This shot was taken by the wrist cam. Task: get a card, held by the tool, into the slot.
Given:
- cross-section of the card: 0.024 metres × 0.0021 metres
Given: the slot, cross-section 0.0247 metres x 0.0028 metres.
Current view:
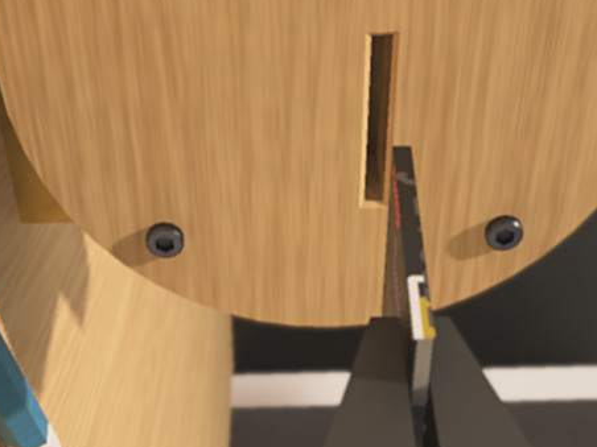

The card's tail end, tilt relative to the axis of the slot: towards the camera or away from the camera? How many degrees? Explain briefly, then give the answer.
Leading end at (395,234)
30 mm back along its center line: (412,416)
If it were straight, that would be at (423,416)
The difference has a component of 1.8 px towards the camera
At about 7.12 px/mm, that's 1.8 / 7.12 = 0.3 mm
Its tail end leans asin(0.3 / 30) = 1° that way, so its leading end points away from the camera
Answer: 1° towards
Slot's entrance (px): (378,125)
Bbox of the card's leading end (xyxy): [381, 144, 411, 313]
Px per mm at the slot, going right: 7.6
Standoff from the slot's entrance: 24.2 mm
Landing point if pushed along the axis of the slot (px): (378,125)
